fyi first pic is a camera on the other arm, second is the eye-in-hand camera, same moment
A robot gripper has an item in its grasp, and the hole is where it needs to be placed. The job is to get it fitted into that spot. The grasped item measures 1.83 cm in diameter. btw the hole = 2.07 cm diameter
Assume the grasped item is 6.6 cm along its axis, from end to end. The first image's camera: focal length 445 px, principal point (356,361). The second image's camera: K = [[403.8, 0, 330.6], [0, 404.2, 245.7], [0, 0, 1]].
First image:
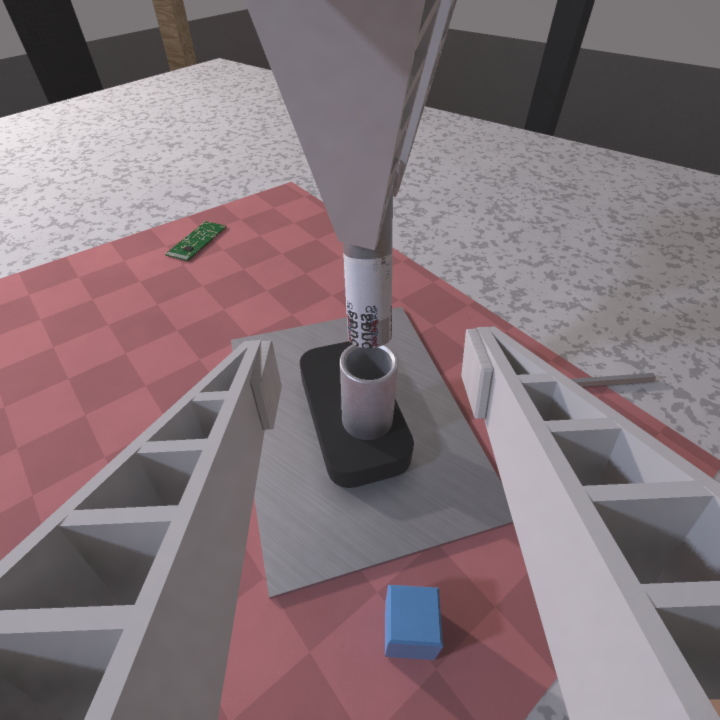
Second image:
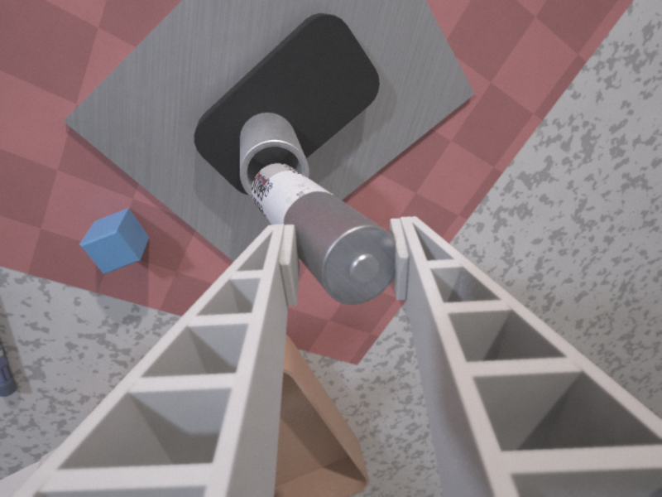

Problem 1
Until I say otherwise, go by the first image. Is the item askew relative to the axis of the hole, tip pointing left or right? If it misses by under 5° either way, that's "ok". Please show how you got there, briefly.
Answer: Tip at (369,337)
30 mm back along its center line: (368,269)
If it were straight, that would be at (371,278)
The difference has a component of 3.8 px left
At about 2.67 px/mm, that's 3.8 / 2.67 = 1.4 mm
Its back end leans asin(1.4 / 30) = 3° that way, so its tip points right
So: ok

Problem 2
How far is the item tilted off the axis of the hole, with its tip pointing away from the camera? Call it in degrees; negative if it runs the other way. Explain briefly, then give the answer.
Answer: Tip at (369,337)
30 mm back along its center line: (368,269)
If it were straight, that would be at (371,278)
The difference has a component of 11.2 px away from the camera
At about 1.58 px/mm, that's 11.2 / 1.58 = 7.1 mm
Its back end leans asin(7.1 / 30) = 14° that way, so its tip points towards the camera
So: -14

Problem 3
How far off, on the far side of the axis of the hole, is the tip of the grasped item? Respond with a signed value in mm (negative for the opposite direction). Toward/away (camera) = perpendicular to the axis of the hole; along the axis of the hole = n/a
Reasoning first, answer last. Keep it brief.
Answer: The first image: tip at (369,337), hole at (369,360)
The second image: tip at (277,189), hole at (275,174)
Let g be the gap along the axis, d the offset away from the first image's camera, and s the offset to the right in the first image
s ≈ -0.1 mm
In the first image it looks 9.7 mm out along the axis: 0.69 g + 0.73 d = 9.7
In the second image it looks -0.3 mm across the axis (right is positive): 0.98 d + 0.21 s = -0.3
Solving: g = 14.4 mm, d = -0.3 mm
So: -0.3
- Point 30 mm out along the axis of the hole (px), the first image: (370,308)
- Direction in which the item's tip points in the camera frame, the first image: [0.04, 0.84, 0.54]
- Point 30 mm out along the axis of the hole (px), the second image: (282,208)
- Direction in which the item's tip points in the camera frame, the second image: [-0.39, -0.37, 0.84]
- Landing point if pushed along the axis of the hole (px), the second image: (274,174)
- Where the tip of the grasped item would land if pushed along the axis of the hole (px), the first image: (369,361)

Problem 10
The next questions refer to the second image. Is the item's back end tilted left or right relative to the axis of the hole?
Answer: Right

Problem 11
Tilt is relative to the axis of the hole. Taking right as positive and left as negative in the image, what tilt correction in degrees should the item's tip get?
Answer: 13°
